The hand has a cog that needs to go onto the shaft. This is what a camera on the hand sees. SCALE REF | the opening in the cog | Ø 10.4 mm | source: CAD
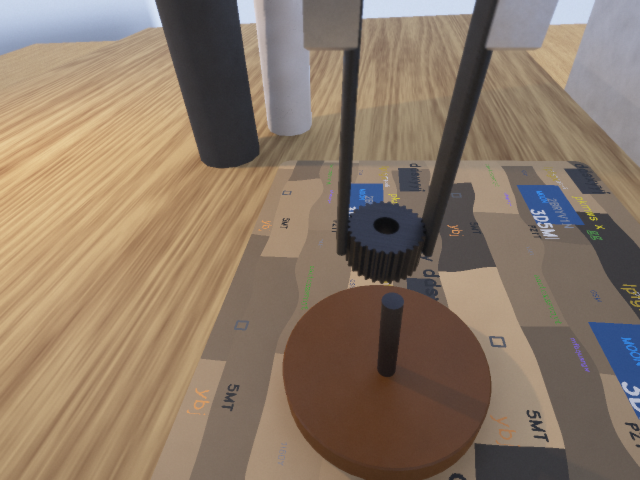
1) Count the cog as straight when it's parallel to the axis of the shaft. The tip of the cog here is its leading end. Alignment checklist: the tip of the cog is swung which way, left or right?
left
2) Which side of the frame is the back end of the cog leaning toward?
Right
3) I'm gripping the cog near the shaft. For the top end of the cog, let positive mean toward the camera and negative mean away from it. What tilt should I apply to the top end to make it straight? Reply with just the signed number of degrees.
-3
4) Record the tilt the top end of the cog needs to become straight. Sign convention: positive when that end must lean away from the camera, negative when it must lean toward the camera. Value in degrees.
3°
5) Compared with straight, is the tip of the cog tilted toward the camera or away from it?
The tip is tilted 3° away from the camera.
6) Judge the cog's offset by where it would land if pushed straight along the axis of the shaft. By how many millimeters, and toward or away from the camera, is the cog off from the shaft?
4 mm away from the camera.
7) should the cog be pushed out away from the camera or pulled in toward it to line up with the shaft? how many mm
pulled in toward the camera, 4 mm
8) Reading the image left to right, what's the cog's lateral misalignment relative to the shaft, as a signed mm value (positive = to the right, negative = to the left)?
-6 mm
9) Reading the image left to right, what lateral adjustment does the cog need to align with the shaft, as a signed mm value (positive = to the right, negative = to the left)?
+6 mm
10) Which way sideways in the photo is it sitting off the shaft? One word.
left
